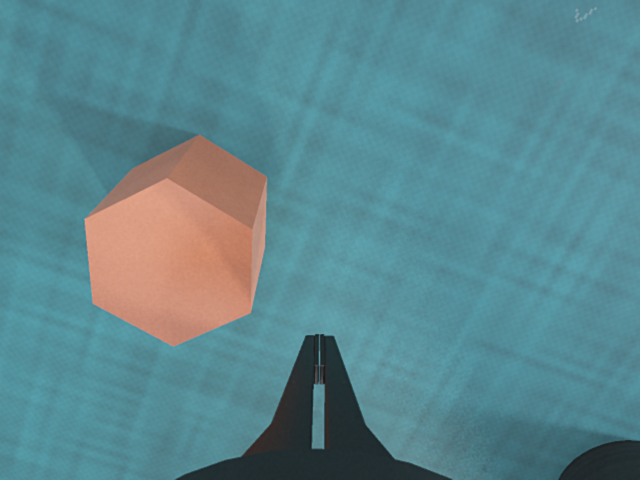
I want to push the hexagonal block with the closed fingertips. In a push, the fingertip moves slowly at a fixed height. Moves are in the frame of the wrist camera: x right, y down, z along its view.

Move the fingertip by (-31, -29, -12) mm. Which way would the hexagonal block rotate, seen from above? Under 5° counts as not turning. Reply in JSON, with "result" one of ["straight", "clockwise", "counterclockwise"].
{"result": "counterclockwise"}

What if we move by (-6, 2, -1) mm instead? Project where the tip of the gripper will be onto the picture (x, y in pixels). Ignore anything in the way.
(298, 350)
